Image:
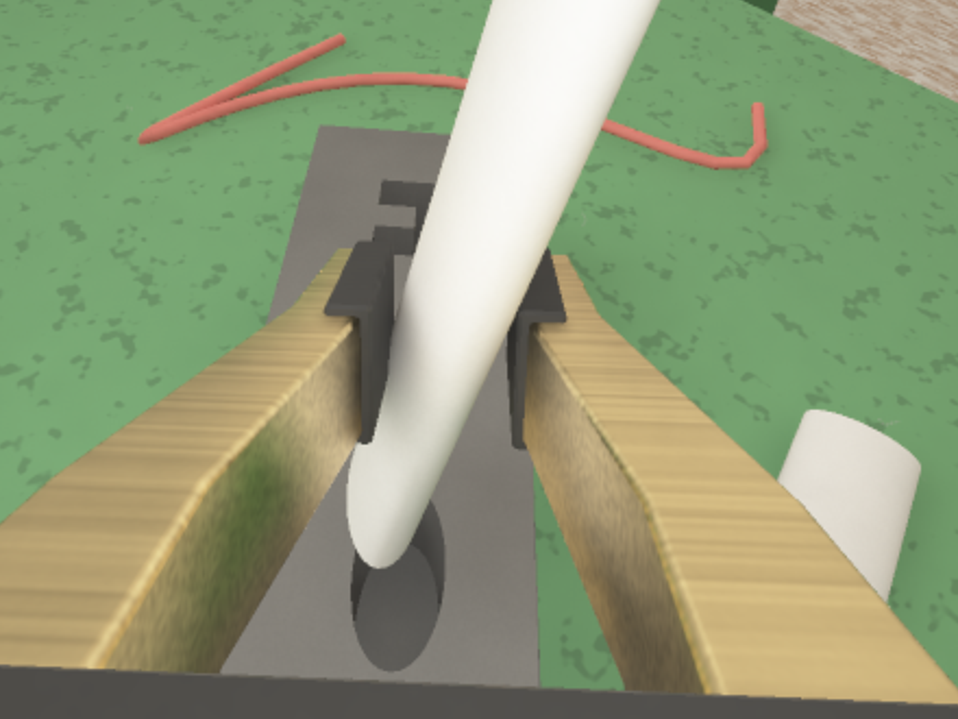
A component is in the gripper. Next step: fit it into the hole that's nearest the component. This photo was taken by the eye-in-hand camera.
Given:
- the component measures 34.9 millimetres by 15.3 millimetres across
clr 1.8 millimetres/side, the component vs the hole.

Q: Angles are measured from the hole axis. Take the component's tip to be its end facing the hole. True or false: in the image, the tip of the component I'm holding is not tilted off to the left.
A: False

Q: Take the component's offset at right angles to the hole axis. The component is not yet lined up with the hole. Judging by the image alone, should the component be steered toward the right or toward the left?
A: Toward the right

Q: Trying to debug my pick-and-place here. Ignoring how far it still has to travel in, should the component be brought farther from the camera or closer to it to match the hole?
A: Closer

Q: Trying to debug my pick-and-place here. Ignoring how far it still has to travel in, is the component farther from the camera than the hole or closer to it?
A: Farther
